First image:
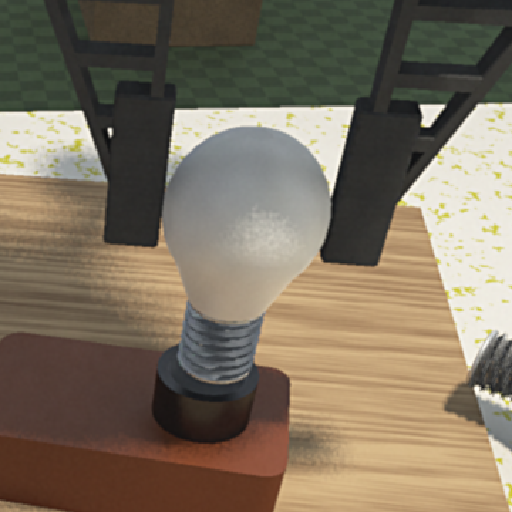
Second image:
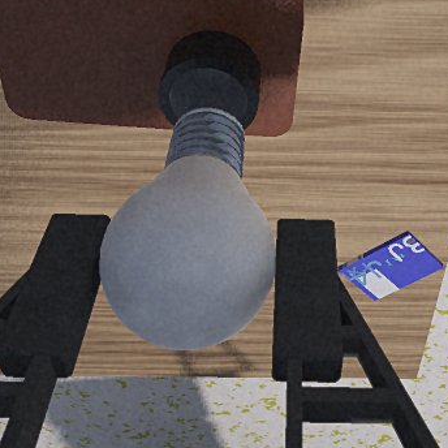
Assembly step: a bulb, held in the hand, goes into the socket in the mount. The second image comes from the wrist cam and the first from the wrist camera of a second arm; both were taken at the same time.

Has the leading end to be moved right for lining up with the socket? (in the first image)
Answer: no
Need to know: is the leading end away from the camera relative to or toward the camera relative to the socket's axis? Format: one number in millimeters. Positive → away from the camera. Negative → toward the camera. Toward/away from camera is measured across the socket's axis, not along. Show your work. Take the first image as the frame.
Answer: The first image: leading end at (214, 361), socket at (208, 370)
The second image: leading end at (209, 134), socket at (208, 101)
Let g be the gap along the axis, d the offset away from the first image's camera, and s the offset to the right in the first image
s ≈ 1.1 mm
In the first image it looks 2.0 mm out along the axis: 0.8 g + 0.6 d = 2.0
In the second image it looks 7.5 mm out along the axis: 0.59 g - 0.8 d - 0.08 s = 7.5
Solving: g = 6.2 mm, d = -4.9 mm
=> -4.9
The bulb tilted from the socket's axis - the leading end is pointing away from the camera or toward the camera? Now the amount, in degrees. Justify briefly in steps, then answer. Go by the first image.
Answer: If it were straight, the bulb would be seen about 54° from end-on
It's seen about 53° from end-on
Its back end leans 54 - 53 = 1° toward the camera, so its leading end points away from the camera
=> 1 deg away
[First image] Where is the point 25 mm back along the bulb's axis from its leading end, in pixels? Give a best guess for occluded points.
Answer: (234, 265)
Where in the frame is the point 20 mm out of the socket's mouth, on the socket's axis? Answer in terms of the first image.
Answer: (221, 296)
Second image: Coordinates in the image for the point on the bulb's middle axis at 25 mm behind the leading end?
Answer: (197, 213)
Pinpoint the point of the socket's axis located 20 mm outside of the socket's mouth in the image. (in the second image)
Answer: (198, 156)
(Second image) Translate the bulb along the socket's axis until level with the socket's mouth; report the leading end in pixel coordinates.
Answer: (212, 117)
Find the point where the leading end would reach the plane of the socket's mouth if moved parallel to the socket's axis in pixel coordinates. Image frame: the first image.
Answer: (210, 383)
